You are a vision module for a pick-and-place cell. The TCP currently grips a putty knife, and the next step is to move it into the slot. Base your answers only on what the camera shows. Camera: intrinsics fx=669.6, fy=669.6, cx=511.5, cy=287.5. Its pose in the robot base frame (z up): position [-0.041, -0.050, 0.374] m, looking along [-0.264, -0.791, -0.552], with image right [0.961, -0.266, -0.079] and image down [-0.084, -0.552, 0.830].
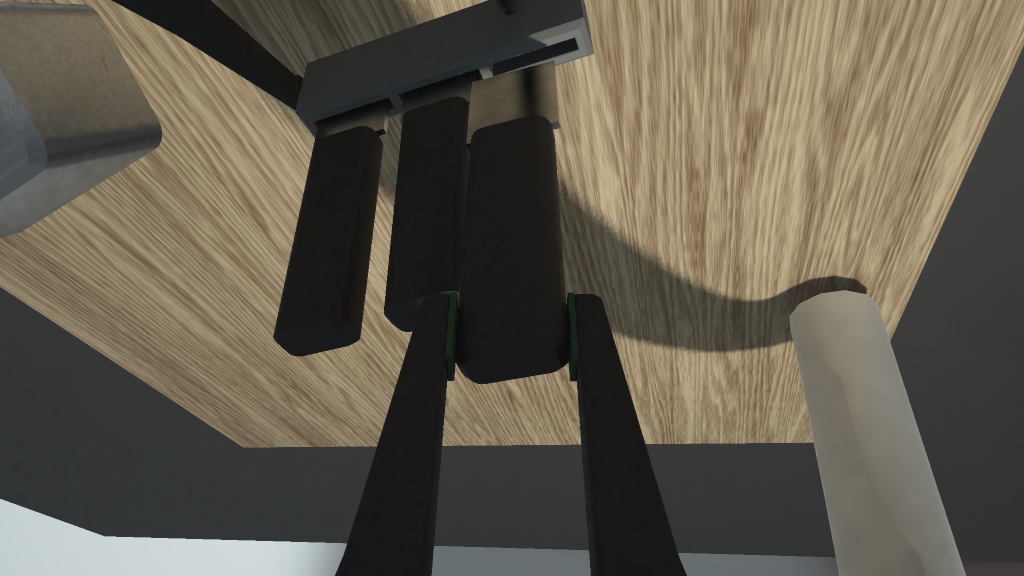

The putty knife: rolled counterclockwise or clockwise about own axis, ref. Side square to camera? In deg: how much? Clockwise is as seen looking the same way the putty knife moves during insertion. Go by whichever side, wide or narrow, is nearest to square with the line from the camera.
counterclockwise, 16°
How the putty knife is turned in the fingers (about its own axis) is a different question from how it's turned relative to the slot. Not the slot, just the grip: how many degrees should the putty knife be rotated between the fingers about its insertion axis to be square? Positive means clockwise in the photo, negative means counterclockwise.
16°
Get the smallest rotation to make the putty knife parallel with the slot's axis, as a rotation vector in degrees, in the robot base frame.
[7, 0, -1]
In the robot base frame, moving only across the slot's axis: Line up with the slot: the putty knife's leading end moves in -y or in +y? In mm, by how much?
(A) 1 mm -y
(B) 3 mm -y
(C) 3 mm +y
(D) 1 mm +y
B
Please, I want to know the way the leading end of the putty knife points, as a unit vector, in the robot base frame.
[-0.11, -0.13, -0.98]
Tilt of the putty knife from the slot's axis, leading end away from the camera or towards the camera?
away
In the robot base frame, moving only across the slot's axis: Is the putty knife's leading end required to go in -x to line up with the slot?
no
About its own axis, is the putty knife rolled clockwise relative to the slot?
yes
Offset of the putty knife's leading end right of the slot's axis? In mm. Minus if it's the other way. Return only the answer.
-7
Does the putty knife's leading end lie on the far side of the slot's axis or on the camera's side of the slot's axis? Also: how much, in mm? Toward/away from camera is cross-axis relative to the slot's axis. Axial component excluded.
camera's side, 1 mm
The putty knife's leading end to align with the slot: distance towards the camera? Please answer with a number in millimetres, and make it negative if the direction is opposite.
-1
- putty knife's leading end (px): [513, 72]
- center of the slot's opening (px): [533, 57]
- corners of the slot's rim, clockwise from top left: [488, 65], [575, 38], [578, 49], [493, 77]
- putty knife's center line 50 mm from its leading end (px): [512, 168]
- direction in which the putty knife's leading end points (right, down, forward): [0.00, -0.73, 0.68]
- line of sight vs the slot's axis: 35°
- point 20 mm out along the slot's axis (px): [536, 96]
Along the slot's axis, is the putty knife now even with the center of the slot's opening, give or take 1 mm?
no
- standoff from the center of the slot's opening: 9 mm
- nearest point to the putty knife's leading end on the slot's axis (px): [534, 75]
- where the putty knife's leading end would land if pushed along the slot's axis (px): [512, 55]
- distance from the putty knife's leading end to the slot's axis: 7 mm
